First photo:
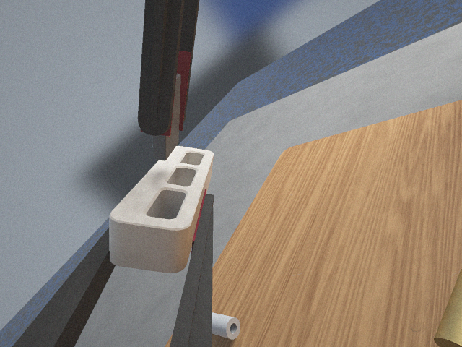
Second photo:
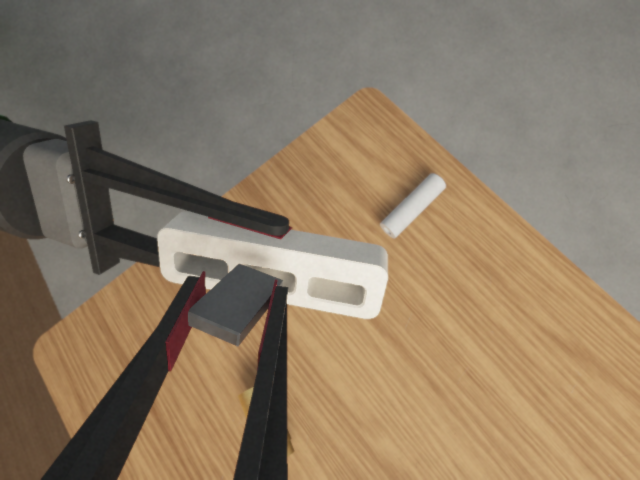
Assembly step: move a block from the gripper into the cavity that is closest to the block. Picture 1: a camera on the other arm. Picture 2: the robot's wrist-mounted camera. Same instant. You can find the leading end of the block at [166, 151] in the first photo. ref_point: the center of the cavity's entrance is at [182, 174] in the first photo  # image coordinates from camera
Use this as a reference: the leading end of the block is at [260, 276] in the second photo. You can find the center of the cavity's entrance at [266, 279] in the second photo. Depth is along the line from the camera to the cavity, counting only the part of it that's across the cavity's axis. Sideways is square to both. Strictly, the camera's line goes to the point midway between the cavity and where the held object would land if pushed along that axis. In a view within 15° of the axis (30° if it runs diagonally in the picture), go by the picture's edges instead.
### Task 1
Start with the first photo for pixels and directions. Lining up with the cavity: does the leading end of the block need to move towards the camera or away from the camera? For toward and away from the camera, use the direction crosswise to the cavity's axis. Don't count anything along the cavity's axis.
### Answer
Towards
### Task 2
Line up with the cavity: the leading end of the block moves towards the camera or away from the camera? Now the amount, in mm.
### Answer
2 mm towards
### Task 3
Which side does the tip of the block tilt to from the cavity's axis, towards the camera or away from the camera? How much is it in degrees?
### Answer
11 deg away
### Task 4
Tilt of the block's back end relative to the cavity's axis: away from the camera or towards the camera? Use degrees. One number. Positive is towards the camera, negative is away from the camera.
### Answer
11
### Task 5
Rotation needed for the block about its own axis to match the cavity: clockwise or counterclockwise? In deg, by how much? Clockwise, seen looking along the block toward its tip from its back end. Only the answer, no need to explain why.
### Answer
4 deg counterclockwise
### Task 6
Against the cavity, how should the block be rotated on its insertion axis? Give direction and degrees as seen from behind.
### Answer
Anticlockwise 4°
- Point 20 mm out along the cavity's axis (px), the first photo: [186, 138]
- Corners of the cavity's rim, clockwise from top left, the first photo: [177, 165], [197, 168], [189, 186], [165, 182]
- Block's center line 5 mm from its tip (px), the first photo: [166, 142]
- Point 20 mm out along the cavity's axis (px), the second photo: [254, 305]
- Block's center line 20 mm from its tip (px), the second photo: [237, 302]
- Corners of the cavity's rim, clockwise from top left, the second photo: [239, 264], [295, 274], [293, 294], [239, 284]
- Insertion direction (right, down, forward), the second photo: [0.14, -0.47, 0.87]
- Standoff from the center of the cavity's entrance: 12 mm
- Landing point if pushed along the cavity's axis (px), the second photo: [267, 262]
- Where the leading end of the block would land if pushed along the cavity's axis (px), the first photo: [165, 172]
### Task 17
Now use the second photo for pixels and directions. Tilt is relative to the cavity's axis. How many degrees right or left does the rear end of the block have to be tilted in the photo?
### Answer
11° right.
